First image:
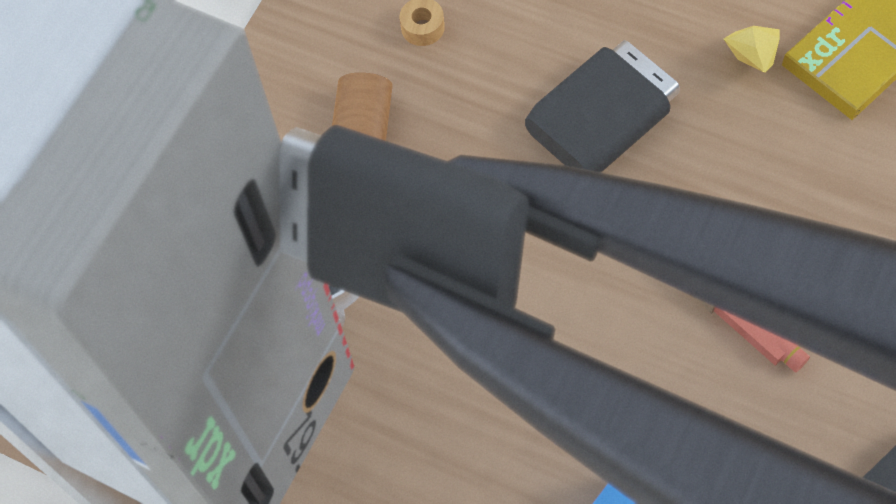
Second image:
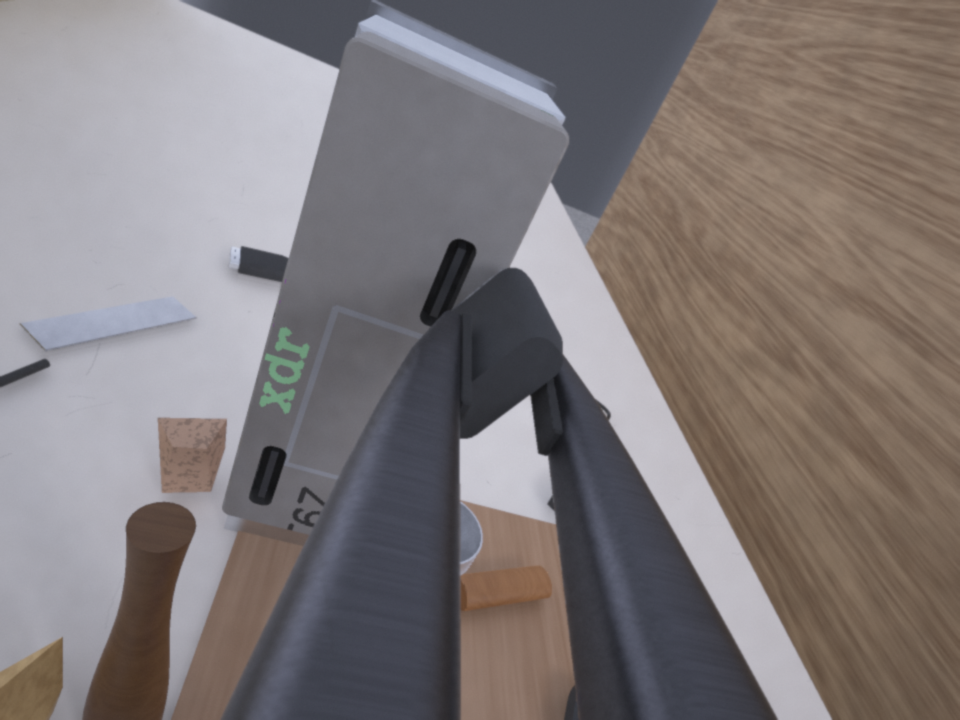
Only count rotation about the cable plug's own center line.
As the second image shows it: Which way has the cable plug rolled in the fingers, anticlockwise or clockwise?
clockwise

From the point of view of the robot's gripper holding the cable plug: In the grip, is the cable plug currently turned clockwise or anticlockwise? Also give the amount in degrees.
28 deg clockwise
